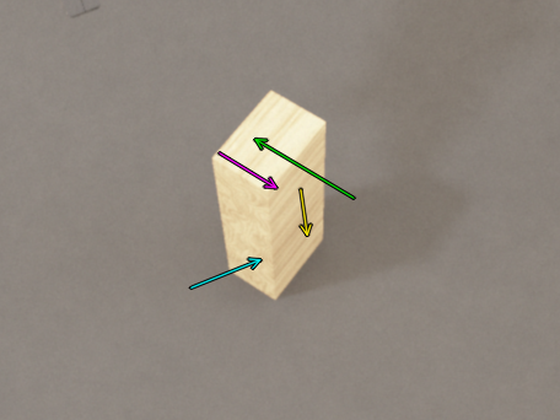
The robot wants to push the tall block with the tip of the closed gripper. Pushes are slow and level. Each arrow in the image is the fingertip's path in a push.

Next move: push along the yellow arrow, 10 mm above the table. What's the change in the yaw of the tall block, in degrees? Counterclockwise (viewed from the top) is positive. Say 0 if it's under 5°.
-22
